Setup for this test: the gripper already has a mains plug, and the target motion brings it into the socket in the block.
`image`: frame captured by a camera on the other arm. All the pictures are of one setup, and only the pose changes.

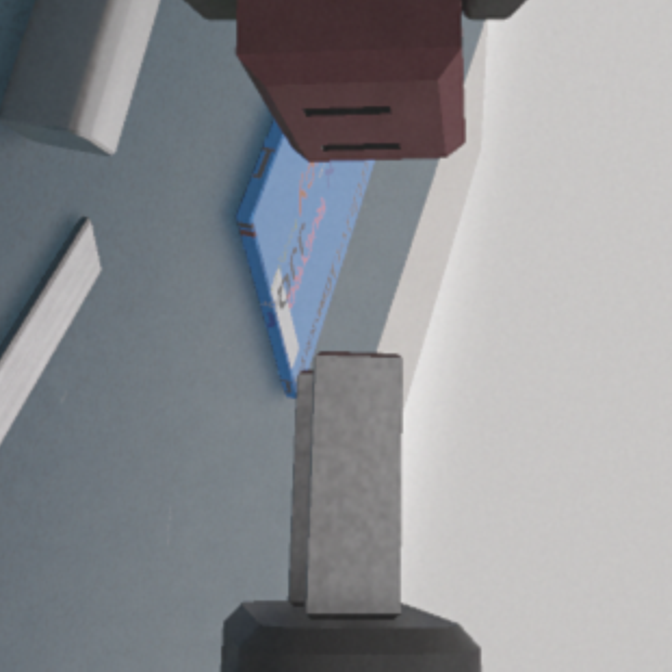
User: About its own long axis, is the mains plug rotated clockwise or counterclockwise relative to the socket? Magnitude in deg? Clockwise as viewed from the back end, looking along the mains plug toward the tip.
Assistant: 13° clockwise
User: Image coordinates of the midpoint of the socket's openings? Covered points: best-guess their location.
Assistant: [354, 130]

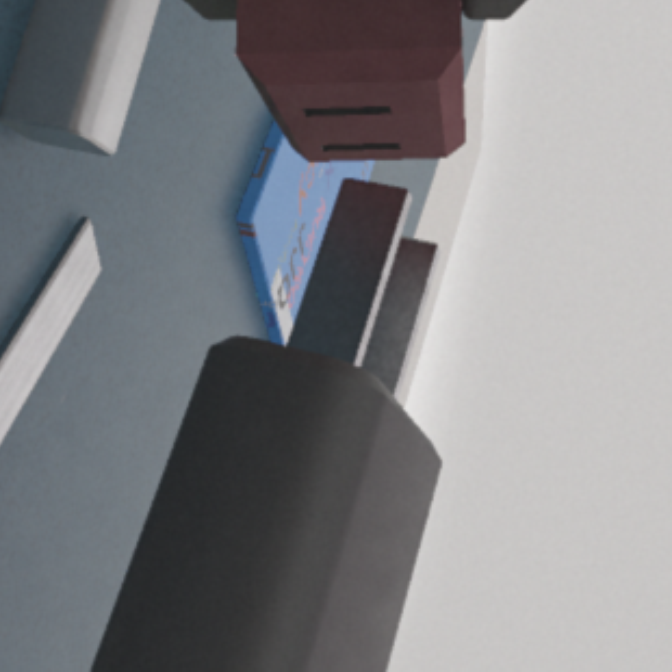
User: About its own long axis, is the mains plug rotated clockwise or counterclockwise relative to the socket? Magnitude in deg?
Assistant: 12° counterclockwise
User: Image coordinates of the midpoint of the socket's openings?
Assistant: [354, 130]

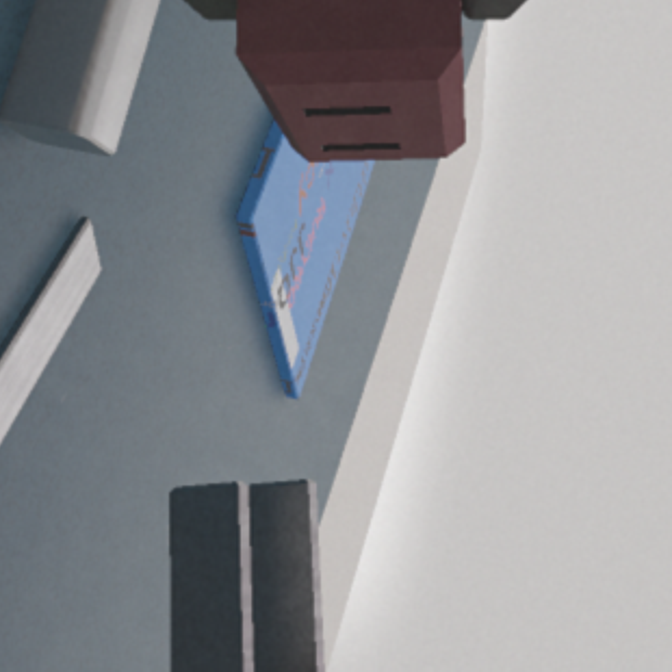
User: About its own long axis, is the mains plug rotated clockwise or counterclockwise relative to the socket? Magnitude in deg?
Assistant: 18° counterclockwise
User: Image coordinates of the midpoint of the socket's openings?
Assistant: [354, 130]

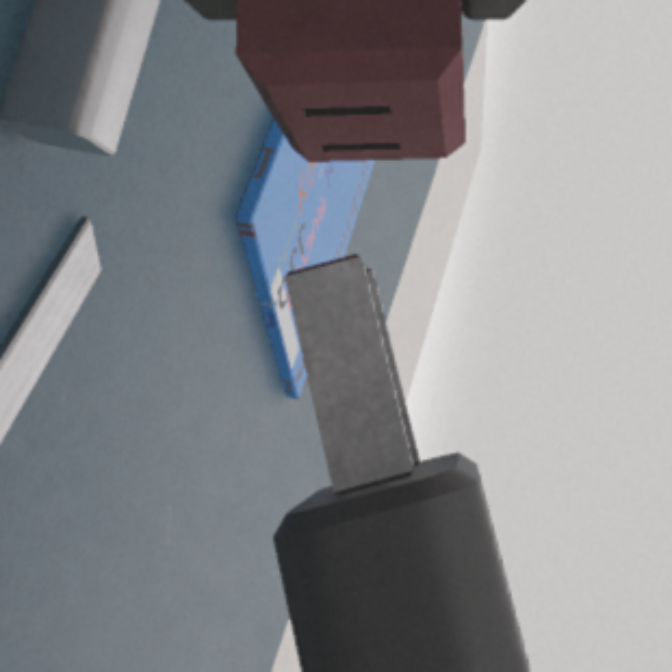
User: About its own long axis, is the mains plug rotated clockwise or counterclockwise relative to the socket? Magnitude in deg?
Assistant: 0°
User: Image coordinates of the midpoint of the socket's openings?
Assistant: [354, 130]

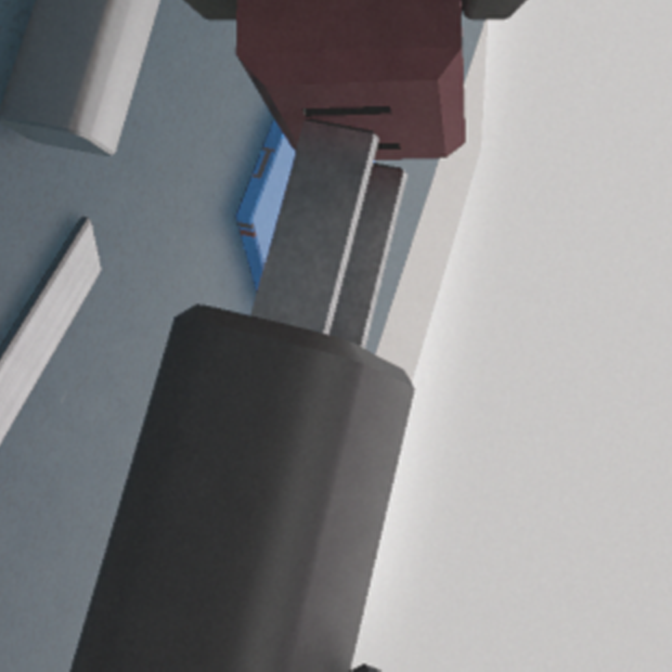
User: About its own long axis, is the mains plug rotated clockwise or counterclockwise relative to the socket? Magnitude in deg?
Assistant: 8° counterclockwise
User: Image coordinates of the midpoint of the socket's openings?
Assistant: [354, 130]

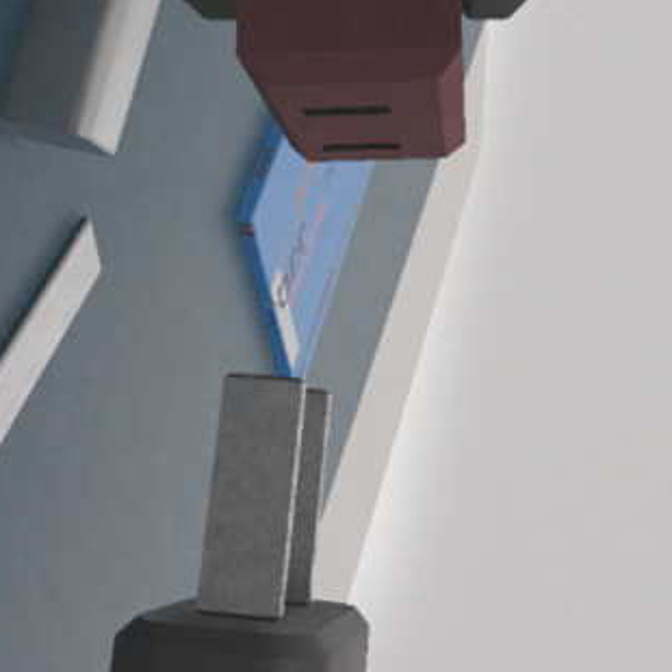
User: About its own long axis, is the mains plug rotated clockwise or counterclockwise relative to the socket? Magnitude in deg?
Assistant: 3° counterclockwise
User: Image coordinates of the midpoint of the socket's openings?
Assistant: [354, 130]
